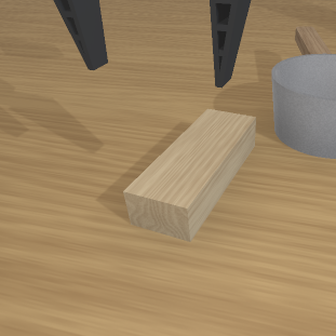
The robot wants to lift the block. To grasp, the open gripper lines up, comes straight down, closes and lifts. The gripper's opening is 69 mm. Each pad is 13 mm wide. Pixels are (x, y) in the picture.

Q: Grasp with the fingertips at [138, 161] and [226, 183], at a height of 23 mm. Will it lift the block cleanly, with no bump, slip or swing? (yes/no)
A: yes
